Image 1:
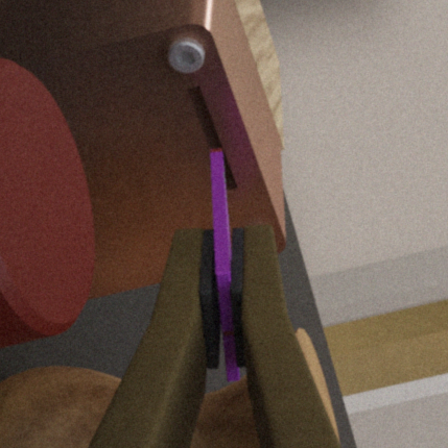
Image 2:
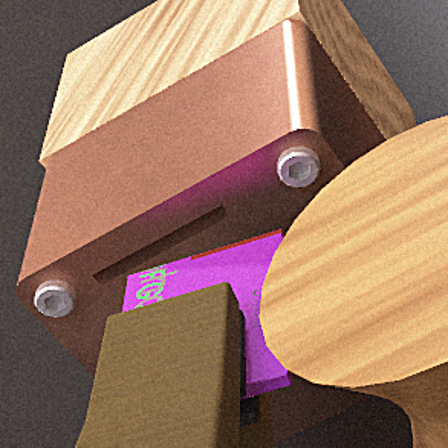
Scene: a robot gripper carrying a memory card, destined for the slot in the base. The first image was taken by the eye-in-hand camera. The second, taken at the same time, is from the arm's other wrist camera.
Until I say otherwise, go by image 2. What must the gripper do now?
Tilt the memory card's rear end 3.3° away from the viewer, pivoting on its leading end. Roll it 13.0° anticlockwise, as seen from its rear end. Shift the memory card 0.71 cm to the left and 0.43 cm away from the viewer. Then push it straight in.
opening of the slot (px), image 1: (213, 140)
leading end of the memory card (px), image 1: (221, 200)
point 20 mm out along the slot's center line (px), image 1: (209, 208)
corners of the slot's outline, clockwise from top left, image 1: (186, 89), (199, 85), (238, 188), (226, 190)
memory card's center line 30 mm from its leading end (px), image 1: (227, 320)
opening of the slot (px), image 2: (160, 245)
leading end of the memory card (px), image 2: (206, 257)
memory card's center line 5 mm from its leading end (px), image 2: (205, 277)
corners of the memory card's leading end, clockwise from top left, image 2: (128, 274), (281, 228), (286, 239), (133, 285)
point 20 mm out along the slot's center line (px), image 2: (152, 333)
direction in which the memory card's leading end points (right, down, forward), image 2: [-0.05, -0.46, 0.89]
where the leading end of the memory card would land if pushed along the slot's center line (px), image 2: (207, 225)
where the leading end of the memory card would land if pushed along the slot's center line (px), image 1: (222, 175)
